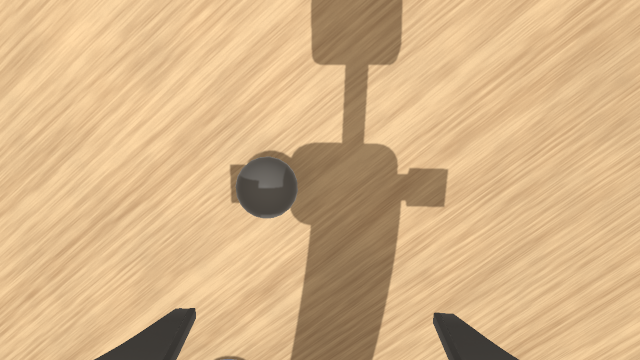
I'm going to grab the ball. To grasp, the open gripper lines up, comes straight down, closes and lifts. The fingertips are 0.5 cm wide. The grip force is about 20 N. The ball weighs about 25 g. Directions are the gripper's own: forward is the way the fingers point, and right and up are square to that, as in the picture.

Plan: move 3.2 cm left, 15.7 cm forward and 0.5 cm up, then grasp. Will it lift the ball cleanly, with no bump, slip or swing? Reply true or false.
true

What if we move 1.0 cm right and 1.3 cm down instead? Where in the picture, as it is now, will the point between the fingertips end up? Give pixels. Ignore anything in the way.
[339, 346]

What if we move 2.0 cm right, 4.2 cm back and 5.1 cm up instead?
[397, 233]

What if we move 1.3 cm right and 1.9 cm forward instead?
[345, 288]
